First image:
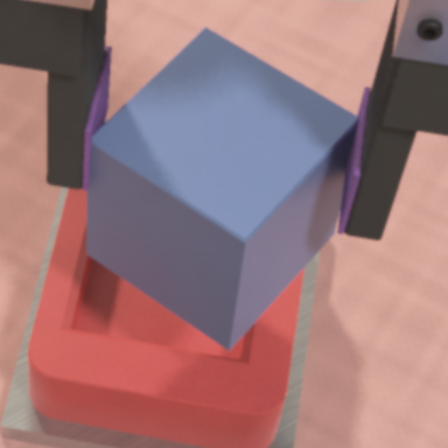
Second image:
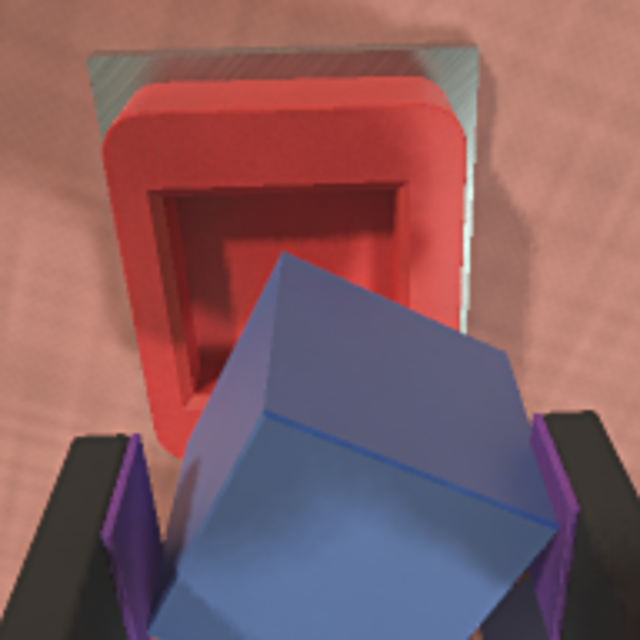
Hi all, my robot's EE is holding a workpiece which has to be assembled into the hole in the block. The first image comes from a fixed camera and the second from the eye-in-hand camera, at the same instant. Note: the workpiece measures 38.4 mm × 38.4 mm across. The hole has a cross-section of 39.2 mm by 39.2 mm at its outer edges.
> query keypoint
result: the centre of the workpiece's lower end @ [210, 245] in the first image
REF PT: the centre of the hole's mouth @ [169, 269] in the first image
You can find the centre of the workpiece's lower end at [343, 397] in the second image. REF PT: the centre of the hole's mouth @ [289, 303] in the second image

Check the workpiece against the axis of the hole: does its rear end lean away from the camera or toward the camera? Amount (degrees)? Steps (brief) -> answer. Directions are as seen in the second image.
Leading end at [343, 397]
30 mm back along its center line: [344, 523]
If it were straight, that would be at [348, 520]
The difference has a component of 2.8 px away from the camera
At about 5.75 px/mm, that's 2.8 / 5.75 = 0.5 mm
Its rear end leans asin(0.5 / 30) = 1° that way, so its leading end points toward the camera
Final answer: Away, 1°
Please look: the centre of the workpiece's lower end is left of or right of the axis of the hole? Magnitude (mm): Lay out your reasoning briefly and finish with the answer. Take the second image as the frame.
Leading end at [343, 397], hole at [289, 303]
Gap along the axis ≈ 21.5 mm
Pushed straight in, it lands at [340, 333]
Its miss has a component of 50.9 px right
Scale that way ≈ 5.57 px/mm
Offset = 50.9 / 5.57 = 9.1 mm
Final answer: Right, 9.1 mm
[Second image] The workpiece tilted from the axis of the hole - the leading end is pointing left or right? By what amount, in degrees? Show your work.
Leading end at [343, 397]
30 mm back along its center line: [344, 523]
If it were straight, that would be at [348, 520]
The difference has a component of 4.0 px left
At about 7.54 px/mm, that's 4.0 / 7.54 = 0.5 mm
Its rear end leans asin(0.5 / 30) = 1° that way, so its leading end points right
Final answer: Right, 1°
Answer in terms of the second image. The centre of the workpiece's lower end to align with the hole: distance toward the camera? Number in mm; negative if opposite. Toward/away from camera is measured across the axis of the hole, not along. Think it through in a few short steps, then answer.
The second image: leading end at [343, 397], hole at [289, 303]
The first image: leading end at [210, 245], hole at [169, 269]
Let g be the gap along the axis, d the offset away from the second image's camera, and s the offset to the right in the second image
s ≈ 9.1 mm
In the second image it looks 14.5 mm out along the axis: 0.45 g + 0.89 d - 0.06 s = 14.5
In the first image it looks 6.2 mm out along the axis: 0.56 g - 0.82 d - 0.1 s = 6.2
Solving: g = 21.5 mm, d = 6.0 mm
Final answer: +6.0
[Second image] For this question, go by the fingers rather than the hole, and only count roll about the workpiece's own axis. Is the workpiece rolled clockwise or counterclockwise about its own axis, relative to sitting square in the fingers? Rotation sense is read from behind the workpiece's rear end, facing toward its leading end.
Clockwise
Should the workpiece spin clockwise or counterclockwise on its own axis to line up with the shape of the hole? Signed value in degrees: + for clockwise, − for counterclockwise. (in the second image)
-29
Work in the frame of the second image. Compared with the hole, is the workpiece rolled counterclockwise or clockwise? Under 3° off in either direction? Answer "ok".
Clockwise
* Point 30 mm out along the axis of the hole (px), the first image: [178, 192]
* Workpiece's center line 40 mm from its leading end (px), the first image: [224, 131]
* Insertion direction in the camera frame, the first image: [0.01, 0.56, 0.83]
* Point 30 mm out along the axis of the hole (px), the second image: [283, 394]
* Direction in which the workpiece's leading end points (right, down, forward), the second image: [-0.05, -0.56, 0.83]
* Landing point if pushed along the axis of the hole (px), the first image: [202, 298]
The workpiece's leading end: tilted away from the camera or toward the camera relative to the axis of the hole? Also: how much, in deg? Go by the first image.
Away, 1°
